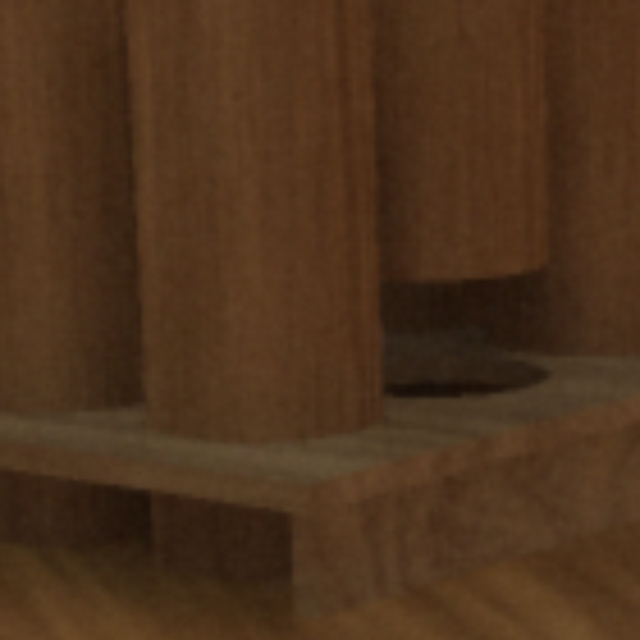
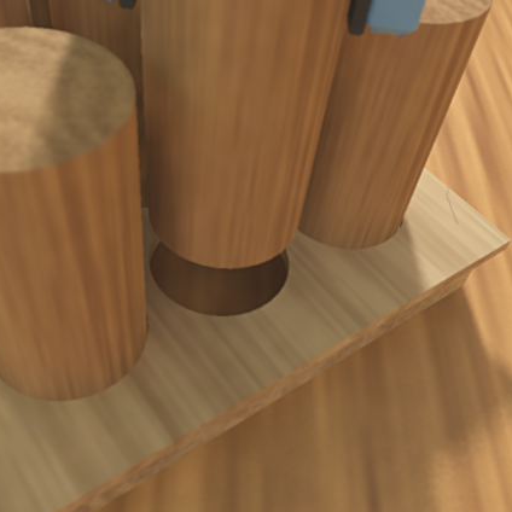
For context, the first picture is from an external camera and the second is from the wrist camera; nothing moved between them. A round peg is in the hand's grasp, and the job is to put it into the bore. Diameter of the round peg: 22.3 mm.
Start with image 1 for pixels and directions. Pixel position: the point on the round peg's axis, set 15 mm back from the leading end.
x=430, y=107

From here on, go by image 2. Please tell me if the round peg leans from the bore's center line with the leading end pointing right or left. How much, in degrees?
0°

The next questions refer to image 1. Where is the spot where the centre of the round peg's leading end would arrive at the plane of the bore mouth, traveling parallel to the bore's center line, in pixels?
x=437, y=376

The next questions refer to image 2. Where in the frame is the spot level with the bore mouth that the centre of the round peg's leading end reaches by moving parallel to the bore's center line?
x=219, y=259

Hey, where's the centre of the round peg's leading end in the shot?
x=224, y=210

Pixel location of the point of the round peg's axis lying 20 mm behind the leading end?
x=235, y=95

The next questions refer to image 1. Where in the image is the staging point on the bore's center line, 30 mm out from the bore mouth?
x=430, y=66

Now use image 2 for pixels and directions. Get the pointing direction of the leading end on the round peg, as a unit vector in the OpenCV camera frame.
[-0.09, 0.61, 0.79]

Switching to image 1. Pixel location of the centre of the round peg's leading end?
x=434, y=263

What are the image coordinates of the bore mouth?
x=437, y=376

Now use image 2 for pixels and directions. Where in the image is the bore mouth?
x=219, y=259

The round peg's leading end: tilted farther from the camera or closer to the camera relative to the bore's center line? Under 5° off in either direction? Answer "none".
none

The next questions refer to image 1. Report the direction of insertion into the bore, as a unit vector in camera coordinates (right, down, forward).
[0.01, 0.94, 0.35]

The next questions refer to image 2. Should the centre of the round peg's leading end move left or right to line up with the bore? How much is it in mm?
0 mm

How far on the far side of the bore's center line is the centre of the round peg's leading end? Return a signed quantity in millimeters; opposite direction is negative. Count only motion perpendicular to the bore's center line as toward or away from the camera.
0

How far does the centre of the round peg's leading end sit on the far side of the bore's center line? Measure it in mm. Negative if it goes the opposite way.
0

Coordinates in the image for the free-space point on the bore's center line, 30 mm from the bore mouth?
x=234, y=102

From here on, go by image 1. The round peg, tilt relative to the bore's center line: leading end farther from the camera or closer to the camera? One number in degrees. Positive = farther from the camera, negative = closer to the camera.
0
